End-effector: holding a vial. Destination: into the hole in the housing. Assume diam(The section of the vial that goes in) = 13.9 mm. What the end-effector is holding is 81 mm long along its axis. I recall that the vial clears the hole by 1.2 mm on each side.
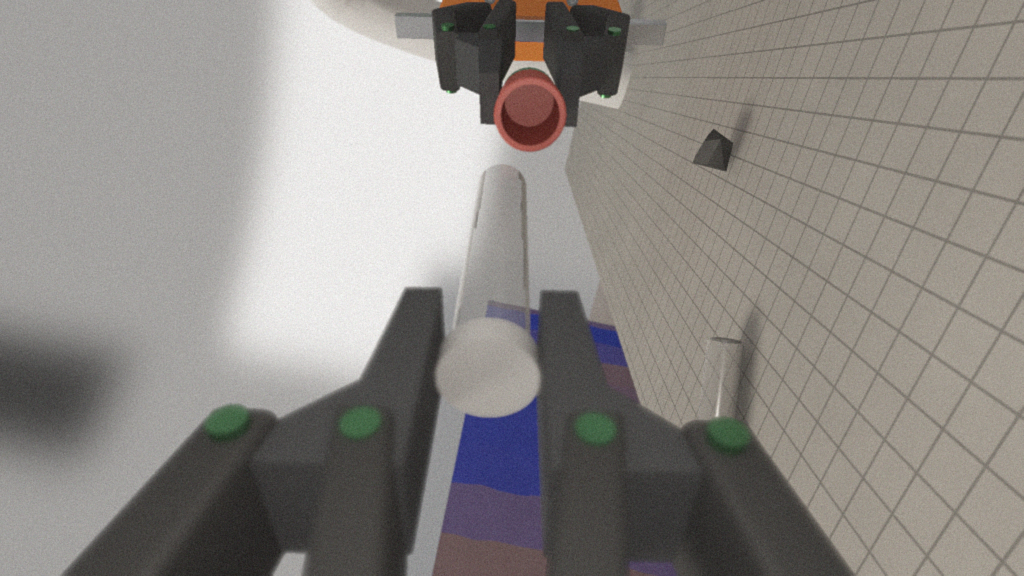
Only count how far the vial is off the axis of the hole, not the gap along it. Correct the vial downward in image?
No
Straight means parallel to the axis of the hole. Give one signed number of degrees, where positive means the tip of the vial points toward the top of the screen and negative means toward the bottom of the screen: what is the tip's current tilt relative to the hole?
7.7
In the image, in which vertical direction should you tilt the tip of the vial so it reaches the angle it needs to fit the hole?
Down
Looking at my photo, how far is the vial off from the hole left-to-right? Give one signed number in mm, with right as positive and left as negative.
-7.8 mm
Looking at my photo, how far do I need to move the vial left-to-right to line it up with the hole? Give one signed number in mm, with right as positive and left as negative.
+7.8 mm
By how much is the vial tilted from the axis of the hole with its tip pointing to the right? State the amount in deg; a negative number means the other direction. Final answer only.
-0.4
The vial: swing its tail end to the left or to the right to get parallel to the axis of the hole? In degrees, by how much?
0.4 degrees left
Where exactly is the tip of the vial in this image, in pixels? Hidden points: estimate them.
[502, 186]
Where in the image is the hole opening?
[530, 115]
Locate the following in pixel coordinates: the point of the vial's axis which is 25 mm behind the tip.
[499, 225]
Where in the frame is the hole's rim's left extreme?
[500, 115]
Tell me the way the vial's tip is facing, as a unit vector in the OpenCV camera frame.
[0.01, -0.54, 0.84]
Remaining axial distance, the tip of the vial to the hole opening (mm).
Can't tell exactly from nearly end-on: roughly 0 to 9 mm. A side view would settle it.
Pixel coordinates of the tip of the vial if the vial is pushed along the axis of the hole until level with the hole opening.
[502, 183]
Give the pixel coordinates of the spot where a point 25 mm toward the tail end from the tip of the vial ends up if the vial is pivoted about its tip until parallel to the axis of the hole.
[498, 212]
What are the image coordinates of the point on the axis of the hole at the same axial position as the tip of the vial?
[530, 117]
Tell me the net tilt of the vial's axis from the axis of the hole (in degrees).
7.7
